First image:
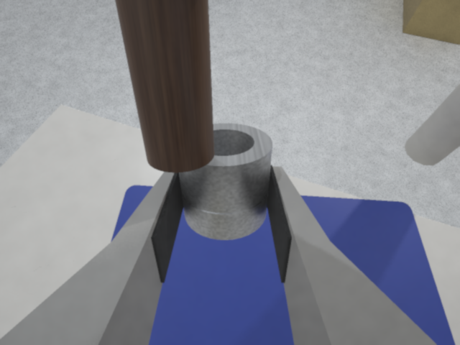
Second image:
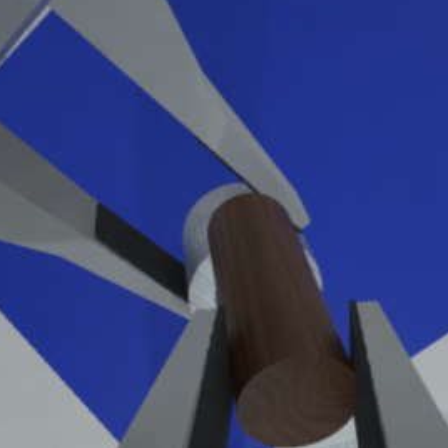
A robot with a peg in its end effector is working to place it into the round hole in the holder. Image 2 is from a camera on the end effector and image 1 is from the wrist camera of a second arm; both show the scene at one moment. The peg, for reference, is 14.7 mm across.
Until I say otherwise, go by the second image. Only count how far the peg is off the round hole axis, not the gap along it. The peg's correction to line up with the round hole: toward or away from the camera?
Away
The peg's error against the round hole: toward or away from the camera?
Toward
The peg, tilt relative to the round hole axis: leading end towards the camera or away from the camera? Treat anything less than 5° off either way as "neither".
neither
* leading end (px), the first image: (181, 154)
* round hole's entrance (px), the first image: (224, 141)
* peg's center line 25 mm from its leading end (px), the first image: (166, 26)
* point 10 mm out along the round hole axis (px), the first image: (223, 104)
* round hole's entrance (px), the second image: (256, 294)
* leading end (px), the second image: (249, 231)
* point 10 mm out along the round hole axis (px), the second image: (264, 326)
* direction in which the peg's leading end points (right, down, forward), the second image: [-0.19, -0.56, 0.81]
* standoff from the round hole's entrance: 2.5 mm
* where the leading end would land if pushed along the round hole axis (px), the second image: (248, 225)
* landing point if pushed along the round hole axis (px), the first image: (182, 164)
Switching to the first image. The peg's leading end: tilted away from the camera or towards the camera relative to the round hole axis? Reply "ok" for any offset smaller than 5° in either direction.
ok
